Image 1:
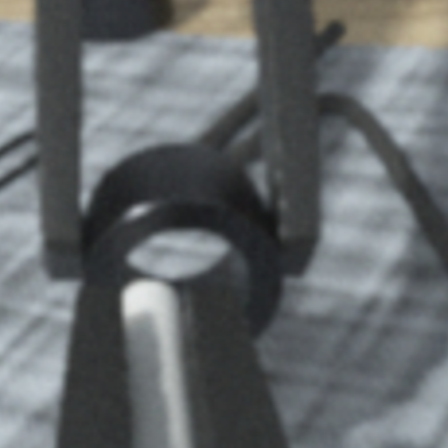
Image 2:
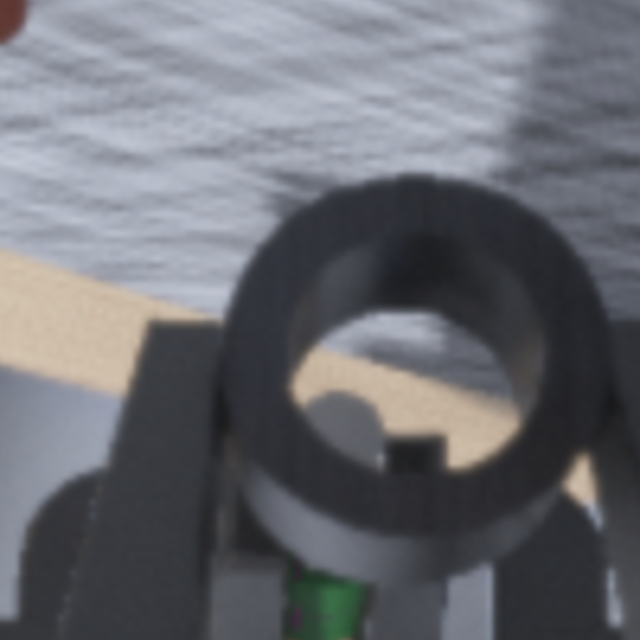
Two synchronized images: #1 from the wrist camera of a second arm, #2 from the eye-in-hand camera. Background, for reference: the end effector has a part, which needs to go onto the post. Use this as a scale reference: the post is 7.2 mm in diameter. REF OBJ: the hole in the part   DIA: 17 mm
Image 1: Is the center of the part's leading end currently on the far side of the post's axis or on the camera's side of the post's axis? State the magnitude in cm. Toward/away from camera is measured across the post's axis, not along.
far side, 0.07 cm
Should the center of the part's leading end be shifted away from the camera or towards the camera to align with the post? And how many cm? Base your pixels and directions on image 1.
towards, 0.07 cm
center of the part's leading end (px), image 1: [183, 289]
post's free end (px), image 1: [149, 306]
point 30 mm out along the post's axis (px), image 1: [140, 211]
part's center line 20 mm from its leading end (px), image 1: [174, 225]
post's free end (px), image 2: [338, 435]
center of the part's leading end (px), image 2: [402, 419]
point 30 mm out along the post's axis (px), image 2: [349, 336]
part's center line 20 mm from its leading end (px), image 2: [416, 353]
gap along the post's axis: 0.51 cm
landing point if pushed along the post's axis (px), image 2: [398, 433]
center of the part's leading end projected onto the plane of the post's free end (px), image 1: [186, 306]
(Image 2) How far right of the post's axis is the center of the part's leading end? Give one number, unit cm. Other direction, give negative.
+0.45
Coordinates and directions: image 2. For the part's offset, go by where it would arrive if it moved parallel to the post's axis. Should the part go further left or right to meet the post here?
left
